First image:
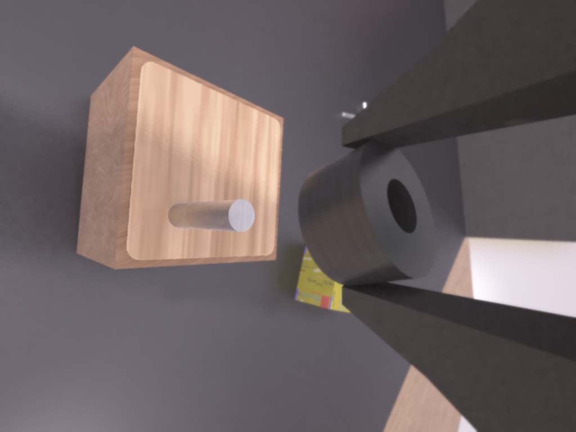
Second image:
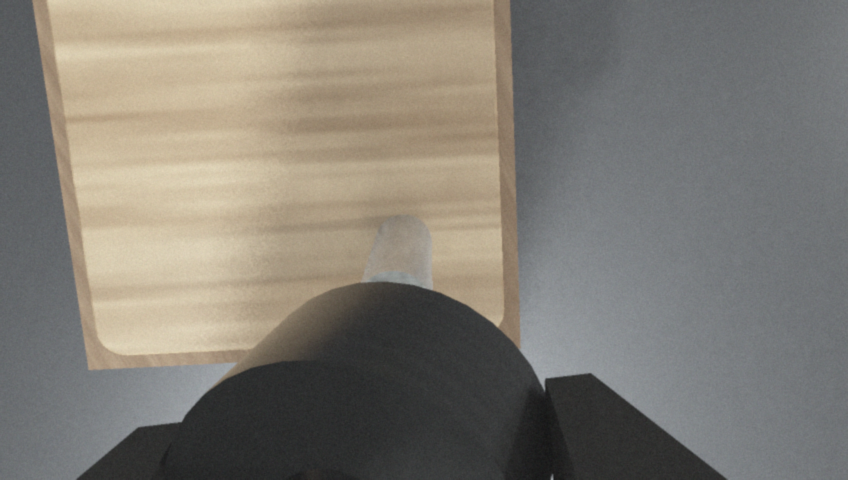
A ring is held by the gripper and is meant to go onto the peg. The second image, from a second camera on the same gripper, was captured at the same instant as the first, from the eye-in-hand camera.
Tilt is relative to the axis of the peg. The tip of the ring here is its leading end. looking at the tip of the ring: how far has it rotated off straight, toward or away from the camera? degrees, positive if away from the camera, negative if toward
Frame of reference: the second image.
-8°

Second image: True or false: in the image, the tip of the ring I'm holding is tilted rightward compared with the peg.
True

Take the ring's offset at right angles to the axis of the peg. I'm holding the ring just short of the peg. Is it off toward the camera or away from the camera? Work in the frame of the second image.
It's off toward the camera.

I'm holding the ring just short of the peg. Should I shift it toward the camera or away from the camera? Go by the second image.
I should shift it away from the camera.
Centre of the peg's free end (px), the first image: [242, 215]
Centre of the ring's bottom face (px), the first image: [341, 224]
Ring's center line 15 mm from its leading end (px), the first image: [387, 210]
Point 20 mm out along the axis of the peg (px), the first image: [276, 215]
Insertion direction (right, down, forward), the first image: [-0.73, 0.00, 0.68]
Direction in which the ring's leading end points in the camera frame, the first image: [-0.66, 0.27, 0.70]
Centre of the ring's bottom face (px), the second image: [398, 426]
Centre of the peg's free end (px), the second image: [393, 308]
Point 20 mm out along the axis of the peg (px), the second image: [387, 349]
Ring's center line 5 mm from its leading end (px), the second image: [384, 451]
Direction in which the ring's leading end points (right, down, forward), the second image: [0.26, -0.30, 0.92]
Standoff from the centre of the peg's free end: 46.8 mm
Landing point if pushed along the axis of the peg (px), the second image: [409, 306]
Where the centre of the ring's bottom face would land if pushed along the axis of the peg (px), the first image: [242, 222]
